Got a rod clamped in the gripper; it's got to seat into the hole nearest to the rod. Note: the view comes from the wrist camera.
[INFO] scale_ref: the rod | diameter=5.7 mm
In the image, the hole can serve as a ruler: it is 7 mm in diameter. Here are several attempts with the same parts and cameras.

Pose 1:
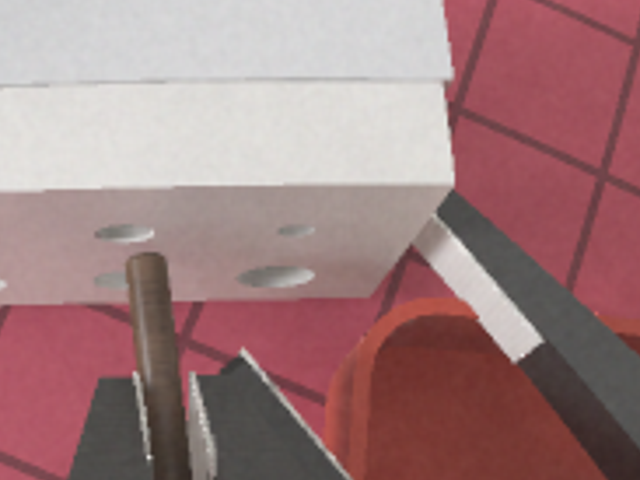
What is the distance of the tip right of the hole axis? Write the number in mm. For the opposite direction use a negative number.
2.6
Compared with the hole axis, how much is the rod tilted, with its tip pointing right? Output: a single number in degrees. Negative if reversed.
-4.8
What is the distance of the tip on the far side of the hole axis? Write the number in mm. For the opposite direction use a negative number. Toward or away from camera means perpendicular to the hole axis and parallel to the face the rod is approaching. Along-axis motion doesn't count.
2.9
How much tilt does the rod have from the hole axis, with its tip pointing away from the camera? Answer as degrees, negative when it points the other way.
-1.5
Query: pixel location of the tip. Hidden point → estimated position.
x=145, y=257
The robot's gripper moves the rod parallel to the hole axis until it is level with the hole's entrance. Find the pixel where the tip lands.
x=144, y=240
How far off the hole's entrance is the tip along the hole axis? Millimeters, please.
2.4 mm

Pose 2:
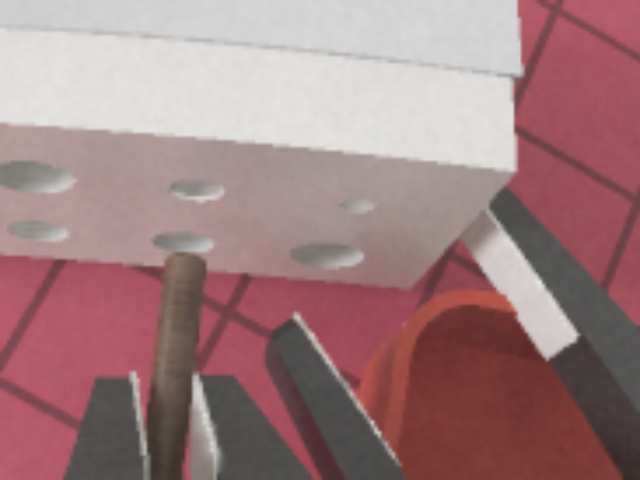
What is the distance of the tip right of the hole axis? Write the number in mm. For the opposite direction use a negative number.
-0.8
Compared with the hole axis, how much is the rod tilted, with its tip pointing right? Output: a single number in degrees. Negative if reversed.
2.9
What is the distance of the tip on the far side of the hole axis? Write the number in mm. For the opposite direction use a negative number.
-1.7
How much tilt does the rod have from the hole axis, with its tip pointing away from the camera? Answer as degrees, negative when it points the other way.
-1.7
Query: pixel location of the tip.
x=186, y=257
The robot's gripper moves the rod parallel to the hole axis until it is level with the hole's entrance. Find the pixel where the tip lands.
x=190, y=185
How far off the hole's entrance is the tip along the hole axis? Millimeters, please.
10.4 mm

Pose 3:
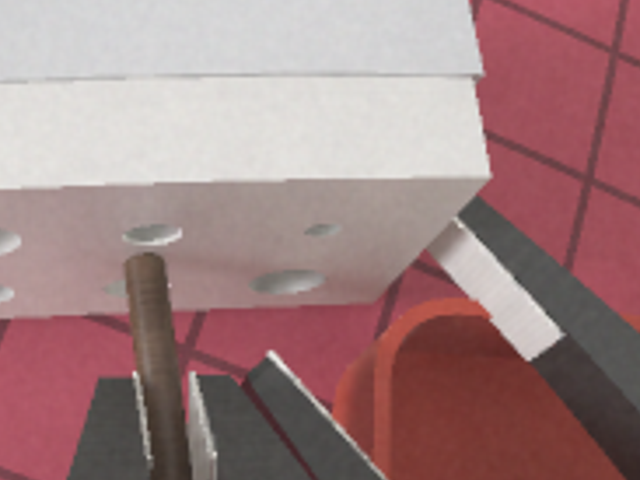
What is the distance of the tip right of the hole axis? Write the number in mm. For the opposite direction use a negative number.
-1.4
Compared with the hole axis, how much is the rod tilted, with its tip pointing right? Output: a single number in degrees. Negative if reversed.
-2.7
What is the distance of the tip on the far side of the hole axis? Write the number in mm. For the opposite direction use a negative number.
7.3
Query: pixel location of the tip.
x=143, y=258
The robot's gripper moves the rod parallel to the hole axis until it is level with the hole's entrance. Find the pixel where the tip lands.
x=143, y=253
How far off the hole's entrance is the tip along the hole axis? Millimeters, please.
0.6 mm

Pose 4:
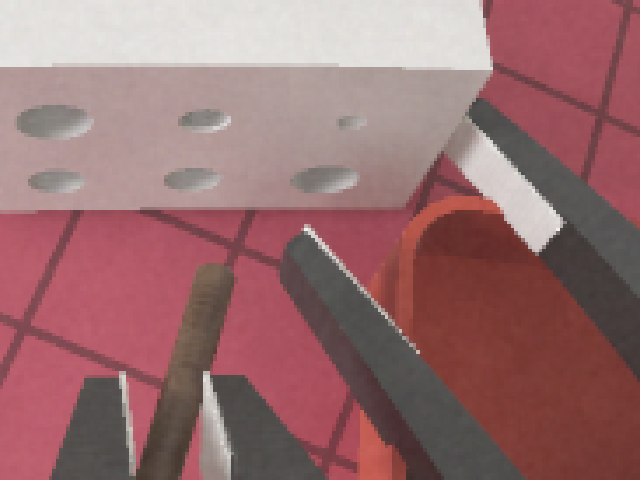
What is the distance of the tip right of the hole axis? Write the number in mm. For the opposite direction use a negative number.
0.4
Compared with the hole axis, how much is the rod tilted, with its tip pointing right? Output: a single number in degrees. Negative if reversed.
16.1
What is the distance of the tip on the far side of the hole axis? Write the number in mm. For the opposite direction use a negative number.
-6.9
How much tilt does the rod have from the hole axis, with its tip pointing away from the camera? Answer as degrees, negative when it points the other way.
13.2
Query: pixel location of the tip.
x=216, y=271
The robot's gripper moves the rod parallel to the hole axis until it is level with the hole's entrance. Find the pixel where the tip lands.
x=206, y=100
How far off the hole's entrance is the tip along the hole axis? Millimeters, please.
26.5 mm
